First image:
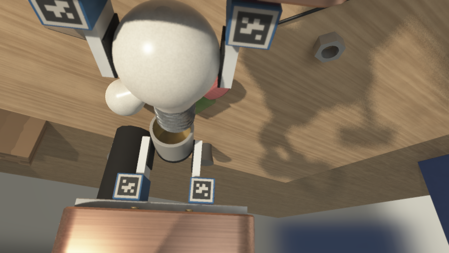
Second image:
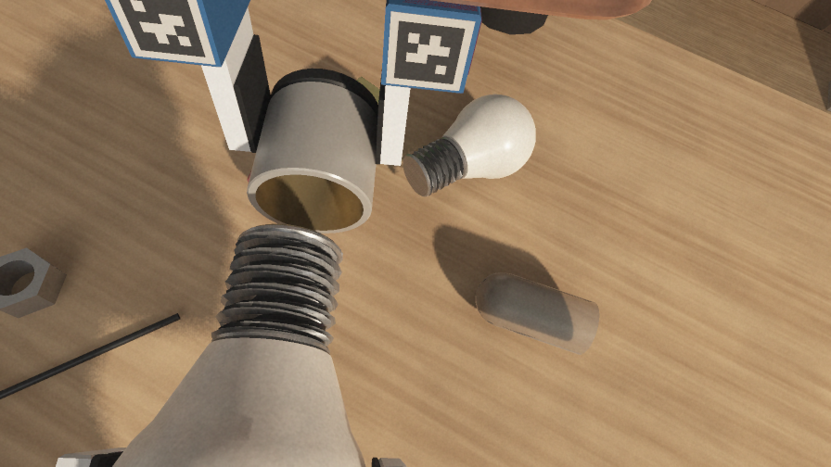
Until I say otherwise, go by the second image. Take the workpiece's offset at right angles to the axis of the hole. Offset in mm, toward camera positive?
-3 mm

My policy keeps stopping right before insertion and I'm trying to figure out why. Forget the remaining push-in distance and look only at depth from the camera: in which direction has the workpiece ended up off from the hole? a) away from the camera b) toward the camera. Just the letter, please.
a

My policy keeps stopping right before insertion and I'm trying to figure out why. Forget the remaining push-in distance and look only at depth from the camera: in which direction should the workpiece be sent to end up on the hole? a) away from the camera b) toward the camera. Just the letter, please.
b

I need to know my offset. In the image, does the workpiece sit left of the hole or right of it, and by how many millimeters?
Left of it, 3 mm

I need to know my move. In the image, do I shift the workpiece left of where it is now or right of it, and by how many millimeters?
Right of it, 3 mm

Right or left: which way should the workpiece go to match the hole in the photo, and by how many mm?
Right, 3 mm
